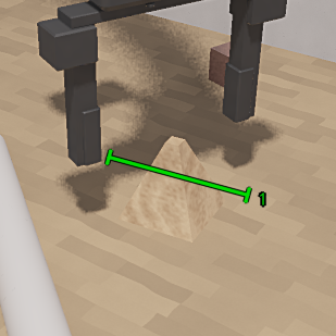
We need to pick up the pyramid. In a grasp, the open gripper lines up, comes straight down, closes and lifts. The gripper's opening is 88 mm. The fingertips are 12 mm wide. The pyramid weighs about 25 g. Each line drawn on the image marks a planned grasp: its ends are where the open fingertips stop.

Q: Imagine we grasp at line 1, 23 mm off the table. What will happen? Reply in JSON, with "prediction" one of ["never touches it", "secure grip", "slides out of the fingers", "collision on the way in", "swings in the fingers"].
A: {"prediction": "secure grip"}
